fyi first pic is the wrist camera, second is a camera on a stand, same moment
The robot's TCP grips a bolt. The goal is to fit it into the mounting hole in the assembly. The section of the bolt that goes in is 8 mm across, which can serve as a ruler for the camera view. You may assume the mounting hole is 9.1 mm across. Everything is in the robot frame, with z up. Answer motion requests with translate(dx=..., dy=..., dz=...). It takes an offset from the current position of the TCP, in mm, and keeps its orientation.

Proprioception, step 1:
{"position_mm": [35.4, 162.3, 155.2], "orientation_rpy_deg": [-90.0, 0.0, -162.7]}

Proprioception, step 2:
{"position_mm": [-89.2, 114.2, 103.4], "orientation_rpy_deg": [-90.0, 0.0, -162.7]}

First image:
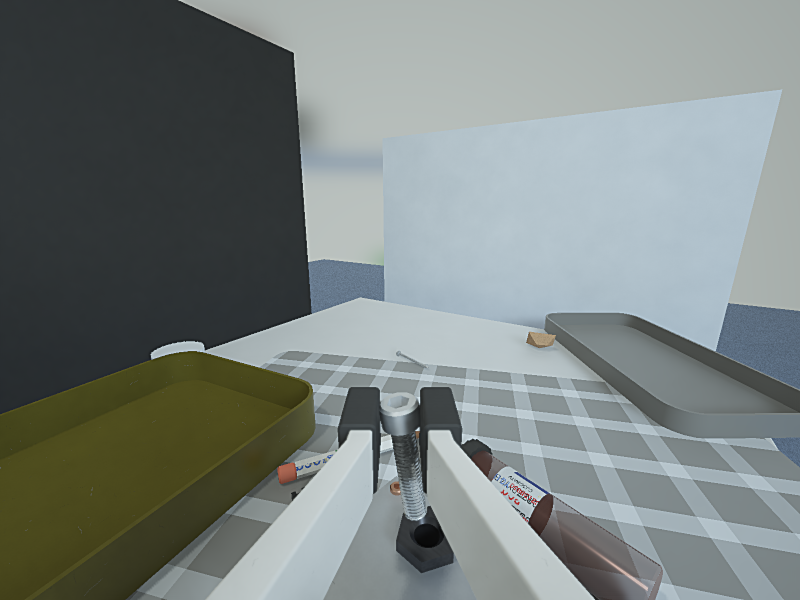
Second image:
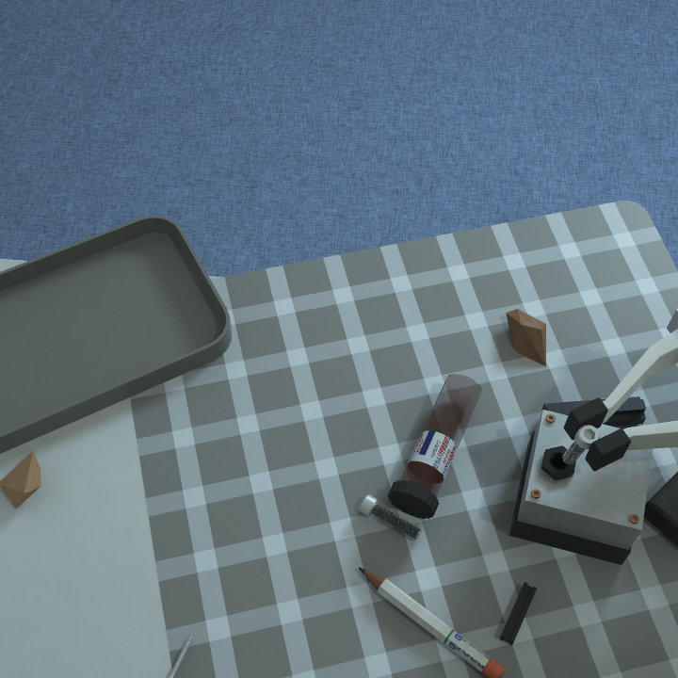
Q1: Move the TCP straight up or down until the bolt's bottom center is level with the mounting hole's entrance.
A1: translate(dx=0.0, dy=0.0, dz=-10.4)
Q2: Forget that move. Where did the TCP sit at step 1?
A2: [35.4, 162.3, 155.2]
